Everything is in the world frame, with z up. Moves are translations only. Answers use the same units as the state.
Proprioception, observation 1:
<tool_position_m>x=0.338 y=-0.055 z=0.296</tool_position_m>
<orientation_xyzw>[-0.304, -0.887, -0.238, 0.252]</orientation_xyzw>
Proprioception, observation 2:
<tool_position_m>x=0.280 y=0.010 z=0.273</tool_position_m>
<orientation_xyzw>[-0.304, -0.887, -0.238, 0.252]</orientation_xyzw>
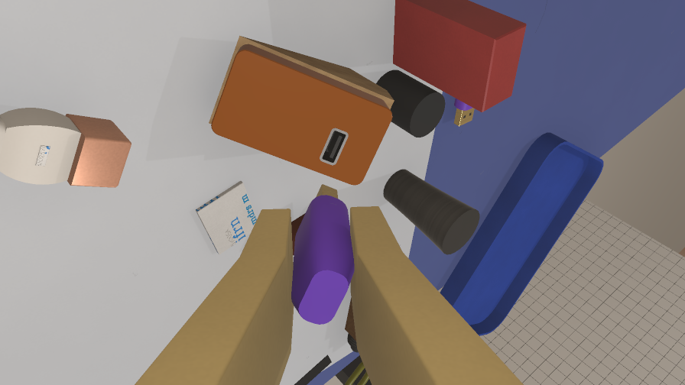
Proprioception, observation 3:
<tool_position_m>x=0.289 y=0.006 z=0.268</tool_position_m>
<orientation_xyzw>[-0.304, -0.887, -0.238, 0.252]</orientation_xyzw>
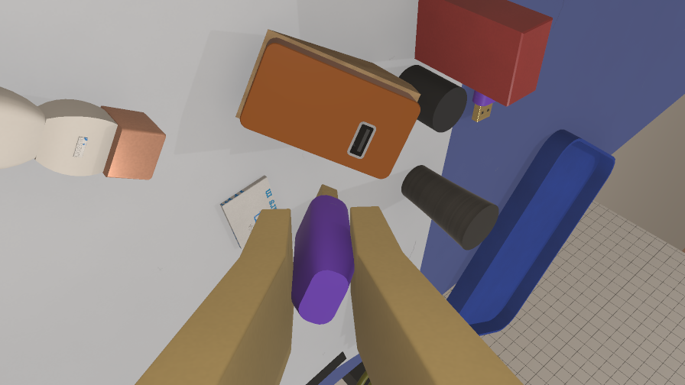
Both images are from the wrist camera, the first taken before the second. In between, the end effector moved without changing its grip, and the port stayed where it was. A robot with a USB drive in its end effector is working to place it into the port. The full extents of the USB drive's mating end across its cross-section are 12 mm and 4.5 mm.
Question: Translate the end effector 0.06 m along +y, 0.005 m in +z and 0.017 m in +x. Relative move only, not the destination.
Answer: x=0.017 y=0.060 z=0.005

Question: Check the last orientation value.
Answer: [-0.304, -0.887, -0.238, 0.252]

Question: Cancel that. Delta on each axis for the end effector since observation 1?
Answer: x=-0.049 y=0.061 z=-0.028
